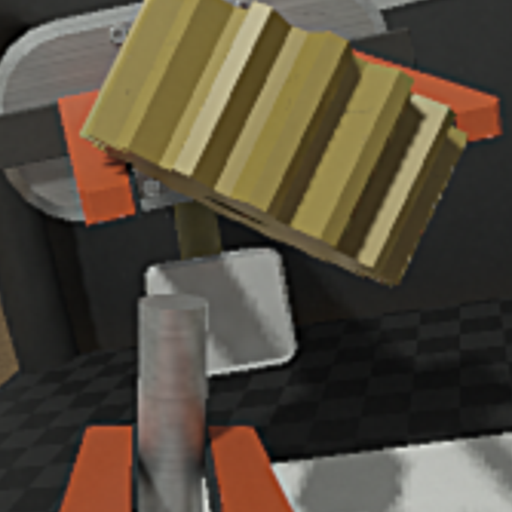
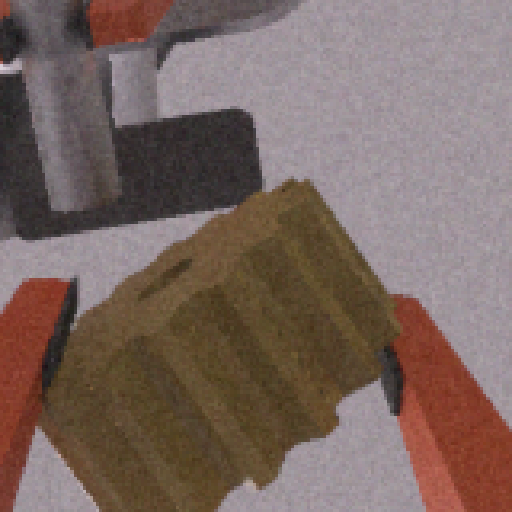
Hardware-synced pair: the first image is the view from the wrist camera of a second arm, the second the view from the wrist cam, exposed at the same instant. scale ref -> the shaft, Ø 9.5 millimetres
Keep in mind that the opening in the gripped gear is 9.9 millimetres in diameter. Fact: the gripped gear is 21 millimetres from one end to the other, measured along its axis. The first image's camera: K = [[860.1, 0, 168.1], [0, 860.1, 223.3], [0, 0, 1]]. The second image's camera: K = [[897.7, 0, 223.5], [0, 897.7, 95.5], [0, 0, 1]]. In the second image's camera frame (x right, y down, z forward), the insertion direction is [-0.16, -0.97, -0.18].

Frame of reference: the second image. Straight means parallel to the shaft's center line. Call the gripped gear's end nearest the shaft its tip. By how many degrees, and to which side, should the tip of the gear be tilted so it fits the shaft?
24° to the right

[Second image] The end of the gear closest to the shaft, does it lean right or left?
It leans left.

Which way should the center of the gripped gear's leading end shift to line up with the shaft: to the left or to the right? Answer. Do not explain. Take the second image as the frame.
left

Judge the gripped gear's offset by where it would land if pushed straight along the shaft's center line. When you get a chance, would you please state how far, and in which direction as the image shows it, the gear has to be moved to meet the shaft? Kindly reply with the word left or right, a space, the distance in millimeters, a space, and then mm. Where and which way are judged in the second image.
left 8.1 mm

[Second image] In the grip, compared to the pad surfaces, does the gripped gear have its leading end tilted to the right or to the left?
left

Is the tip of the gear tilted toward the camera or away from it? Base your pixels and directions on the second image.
away
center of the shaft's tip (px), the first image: (173, 301)
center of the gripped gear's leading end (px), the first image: (235, 211)
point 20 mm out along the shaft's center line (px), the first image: (176, 156)
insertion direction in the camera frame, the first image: [-0.01, 0.99, 0.15]
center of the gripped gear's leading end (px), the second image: (164, 279)
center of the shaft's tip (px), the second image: (86, 199)
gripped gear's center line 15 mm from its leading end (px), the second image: (228, 369)
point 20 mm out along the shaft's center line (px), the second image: (114, 337)
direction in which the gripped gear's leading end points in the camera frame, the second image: [-0.57, -0.82, -0.04]
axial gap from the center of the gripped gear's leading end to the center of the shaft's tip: 12.5 mm
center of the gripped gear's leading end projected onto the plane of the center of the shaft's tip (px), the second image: (148, 191)
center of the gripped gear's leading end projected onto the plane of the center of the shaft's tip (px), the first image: (233, 299)
